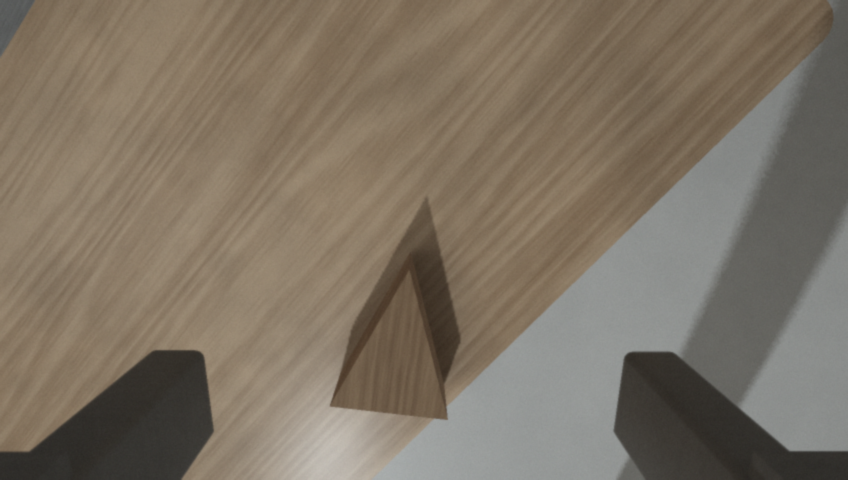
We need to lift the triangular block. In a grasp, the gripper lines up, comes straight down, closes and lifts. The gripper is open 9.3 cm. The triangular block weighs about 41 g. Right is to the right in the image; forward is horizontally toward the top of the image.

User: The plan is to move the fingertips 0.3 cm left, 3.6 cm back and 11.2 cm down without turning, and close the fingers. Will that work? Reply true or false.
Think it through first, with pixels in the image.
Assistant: Open fingertips: (320, 323) and (502, 324)
Their height above the table: 1.5 cm
Way in: clear.
The fingers overlap it by 1.5 cm from their tips.
Width at the pads: 3.3 cm
Once gripped, the pads press on it about 20° from head-on.
Weight: about 41 g
Center of mass: (396, 352), 1.6 cm horizontally from the middle of where it's gripped
The pads can hold that.
Answer: true

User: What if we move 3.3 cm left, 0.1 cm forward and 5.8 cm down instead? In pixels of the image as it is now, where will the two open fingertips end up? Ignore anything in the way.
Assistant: (195, 294) and (452, 295)

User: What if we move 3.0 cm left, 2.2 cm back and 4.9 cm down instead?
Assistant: (201, 363) and (464, 364)

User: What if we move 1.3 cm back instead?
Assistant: (218, 441) and (609, 440)

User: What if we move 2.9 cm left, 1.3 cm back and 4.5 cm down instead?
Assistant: (192, 347) and (466, 348)

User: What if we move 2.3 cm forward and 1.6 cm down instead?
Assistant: (231, 273) and (596, 275)
